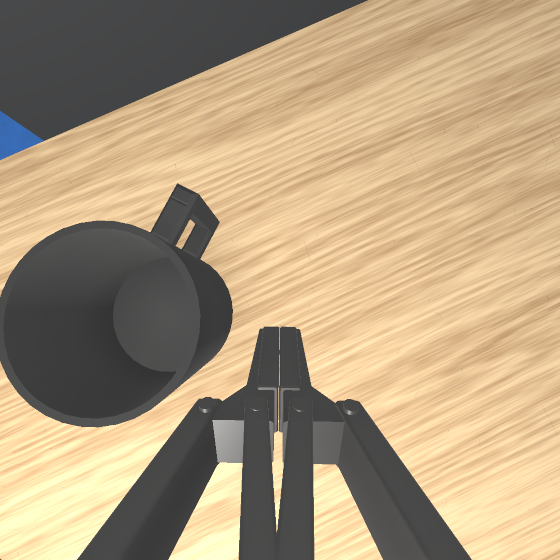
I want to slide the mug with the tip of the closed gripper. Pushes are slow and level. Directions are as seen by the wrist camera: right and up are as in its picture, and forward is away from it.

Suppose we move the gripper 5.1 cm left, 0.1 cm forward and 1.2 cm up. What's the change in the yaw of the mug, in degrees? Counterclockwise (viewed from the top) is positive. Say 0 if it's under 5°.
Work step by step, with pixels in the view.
The push goes from (279, 346) to (169, 319).
In the view, it goes mostly left.
The center of mass is at (154, 306). Projected to the push's height, it's at (118, 308).
The push's line passes through the center of mass.
Pushing left, through the center of mass, slides it with almost no turn.
Answer: 0
